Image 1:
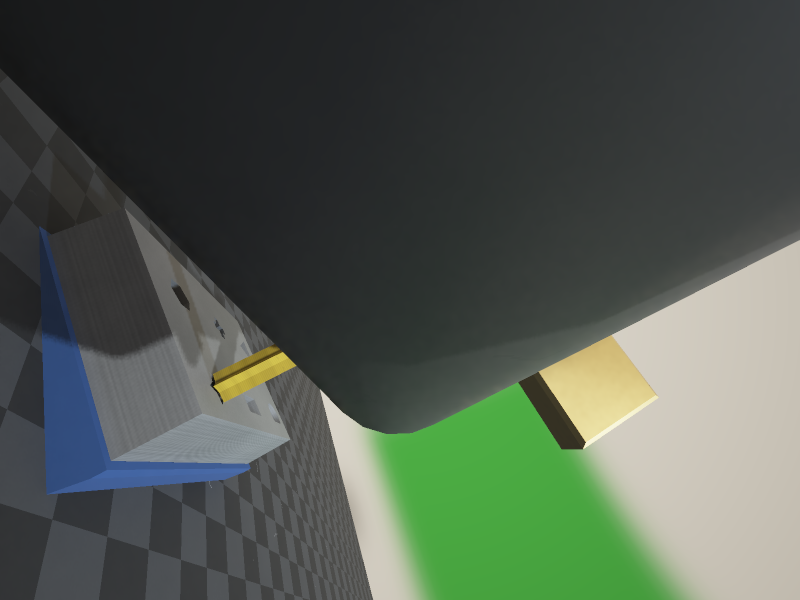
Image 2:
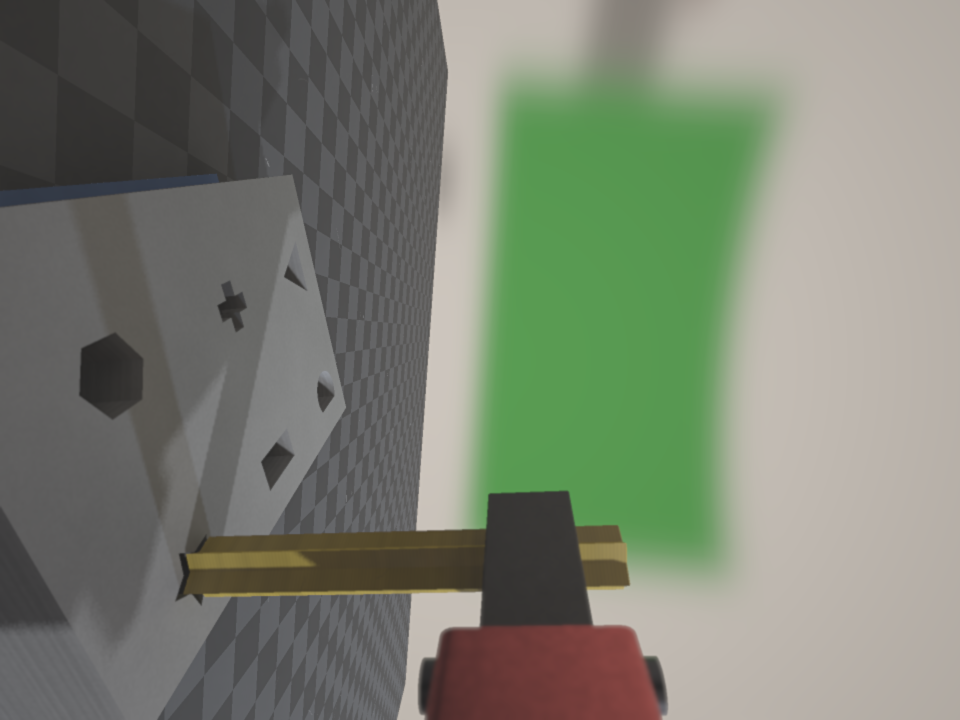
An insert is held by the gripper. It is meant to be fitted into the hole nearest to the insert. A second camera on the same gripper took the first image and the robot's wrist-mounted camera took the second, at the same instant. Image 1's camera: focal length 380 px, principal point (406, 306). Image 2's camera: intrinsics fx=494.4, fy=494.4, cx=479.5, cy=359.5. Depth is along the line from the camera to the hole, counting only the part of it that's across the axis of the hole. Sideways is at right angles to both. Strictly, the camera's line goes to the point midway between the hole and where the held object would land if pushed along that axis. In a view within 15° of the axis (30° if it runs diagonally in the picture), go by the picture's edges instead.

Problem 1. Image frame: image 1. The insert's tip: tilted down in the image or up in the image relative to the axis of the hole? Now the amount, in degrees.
1 deg up
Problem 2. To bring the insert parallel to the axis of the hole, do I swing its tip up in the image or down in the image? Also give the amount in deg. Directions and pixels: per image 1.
1 deg down
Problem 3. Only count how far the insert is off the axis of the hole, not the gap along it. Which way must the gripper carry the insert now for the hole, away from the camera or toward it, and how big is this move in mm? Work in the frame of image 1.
Toward the camera, 0.7 mm.
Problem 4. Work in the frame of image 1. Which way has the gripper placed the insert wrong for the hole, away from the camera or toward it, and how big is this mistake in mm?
Away from the camera, 0.7 mm.
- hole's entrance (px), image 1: (218, 388)
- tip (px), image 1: (219, 389)
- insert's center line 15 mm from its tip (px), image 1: (260, 369)
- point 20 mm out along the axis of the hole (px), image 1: (272, 361)
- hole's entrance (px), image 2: (196, 571)
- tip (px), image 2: (200, 568)
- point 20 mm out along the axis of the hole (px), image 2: (297, 566)
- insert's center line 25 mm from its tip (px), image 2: (325, 565)
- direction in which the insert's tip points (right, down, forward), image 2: [-1.00, 0.06, 0.08]
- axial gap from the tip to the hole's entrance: 0.3 mm
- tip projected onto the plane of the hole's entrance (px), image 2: (199, 568)
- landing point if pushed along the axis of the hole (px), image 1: (219, 389)
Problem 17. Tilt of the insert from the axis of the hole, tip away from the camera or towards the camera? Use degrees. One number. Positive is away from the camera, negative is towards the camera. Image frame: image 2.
0
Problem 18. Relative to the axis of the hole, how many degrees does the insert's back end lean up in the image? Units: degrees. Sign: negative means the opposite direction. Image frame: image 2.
-1
